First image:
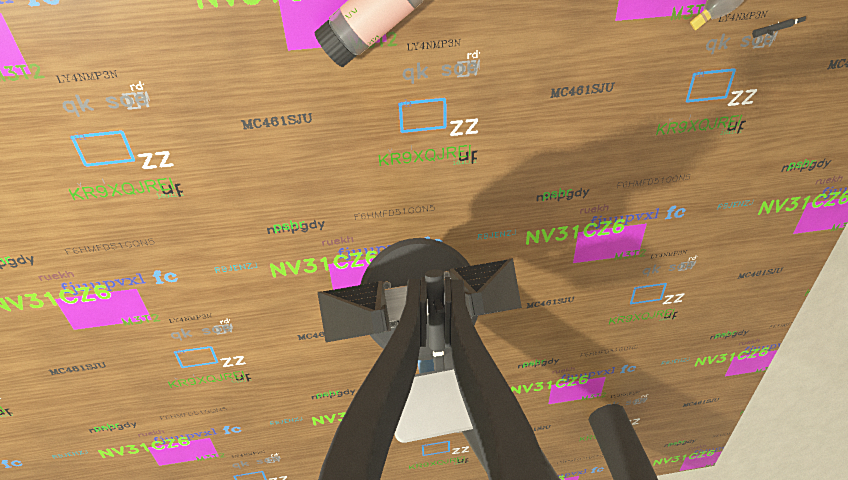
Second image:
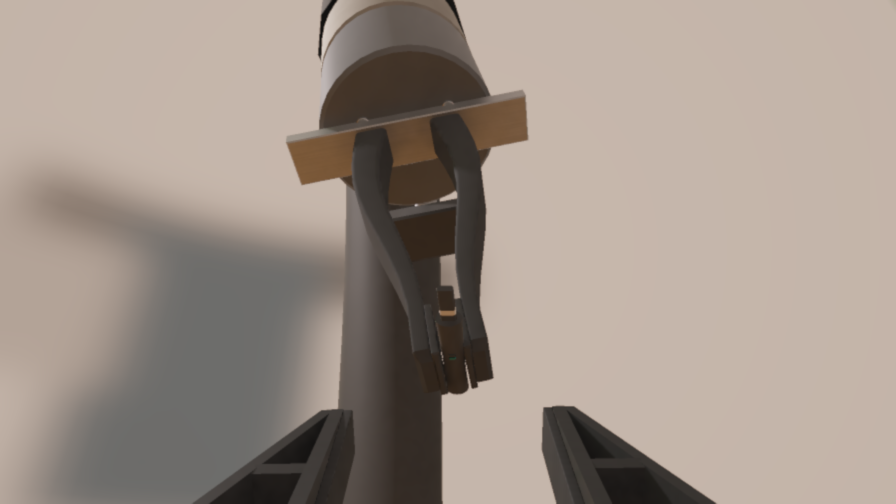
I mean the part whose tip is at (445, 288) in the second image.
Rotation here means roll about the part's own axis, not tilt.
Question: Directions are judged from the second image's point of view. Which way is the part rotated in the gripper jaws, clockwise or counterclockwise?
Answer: Clockwise
